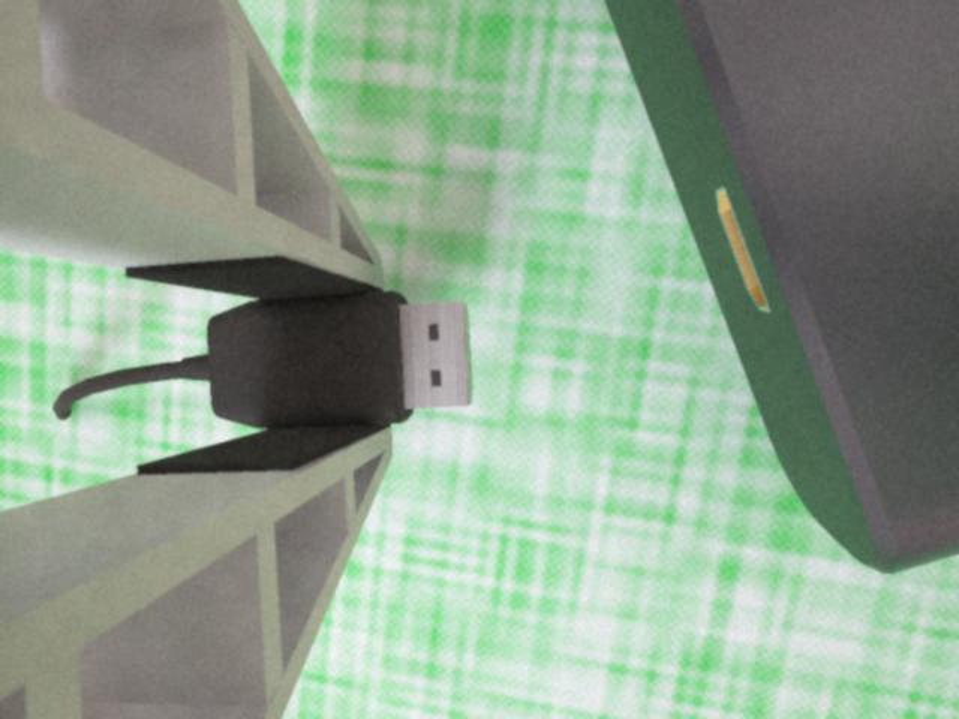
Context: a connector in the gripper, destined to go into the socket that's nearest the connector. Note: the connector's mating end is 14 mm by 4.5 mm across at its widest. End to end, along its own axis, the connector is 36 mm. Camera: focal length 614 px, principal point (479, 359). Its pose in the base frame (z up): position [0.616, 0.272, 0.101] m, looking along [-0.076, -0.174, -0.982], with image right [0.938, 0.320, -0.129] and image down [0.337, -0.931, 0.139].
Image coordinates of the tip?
(469, 353)
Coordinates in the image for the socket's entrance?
(740, 250)
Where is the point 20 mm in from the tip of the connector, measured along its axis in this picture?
(328, 360)
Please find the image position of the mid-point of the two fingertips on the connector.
(335, 360)
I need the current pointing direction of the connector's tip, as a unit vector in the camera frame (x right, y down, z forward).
[0.99, -0.05, -0.13]
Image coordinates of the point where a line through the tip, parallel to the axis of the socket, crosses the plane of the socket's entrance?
(728, 249)
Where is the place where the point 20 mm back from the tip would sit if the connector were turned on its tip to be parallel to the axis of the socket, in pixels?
(340, 404)
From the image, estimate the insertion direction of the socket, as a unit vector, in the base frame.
[0.75, 0.66, 0.00]
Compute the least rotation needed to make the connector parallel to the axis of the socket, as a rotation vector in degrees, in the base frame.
[0, 0, 19]
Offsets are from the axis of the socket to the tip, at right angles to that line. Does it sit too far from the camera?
Yes.
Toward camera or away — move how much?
4.6 mm toward the camera.
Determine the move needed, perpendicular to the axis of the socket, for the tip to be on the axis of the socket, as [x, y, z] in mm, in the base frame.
[0.2, -0.3, 4.6]
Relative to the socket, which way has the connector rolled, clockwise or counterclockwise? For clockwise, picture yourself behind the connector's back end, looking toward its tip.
counterclockwise
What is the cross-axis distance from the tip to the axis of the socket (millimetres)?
4.6 mm
